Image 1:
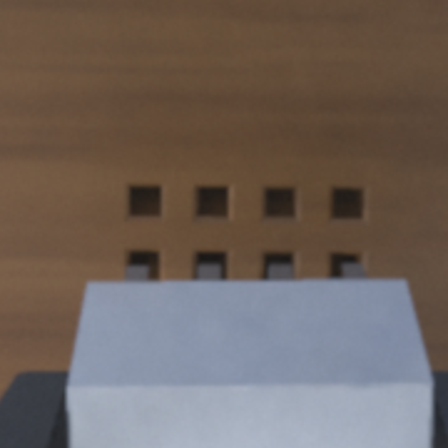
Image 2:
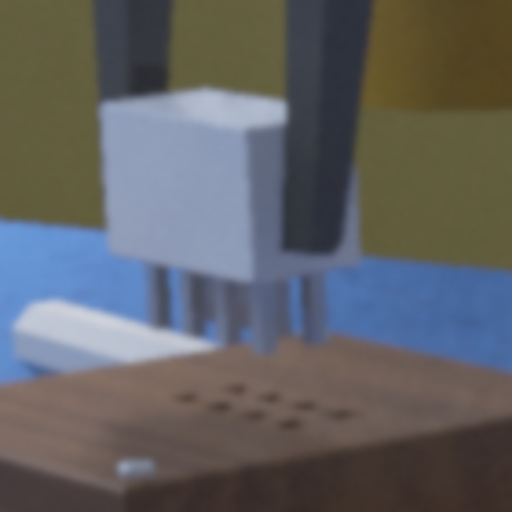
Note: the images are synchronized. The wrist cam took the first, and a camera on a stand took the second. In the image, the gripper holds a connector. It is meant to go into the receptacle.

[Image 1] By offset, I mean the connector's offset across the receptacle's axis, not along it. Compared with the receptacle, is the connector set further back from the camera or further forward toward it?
Further back
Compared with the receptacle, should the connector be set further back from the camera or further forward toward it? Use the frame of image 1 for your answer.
Further forward
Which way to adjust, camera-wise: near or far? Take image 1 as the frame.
Near.
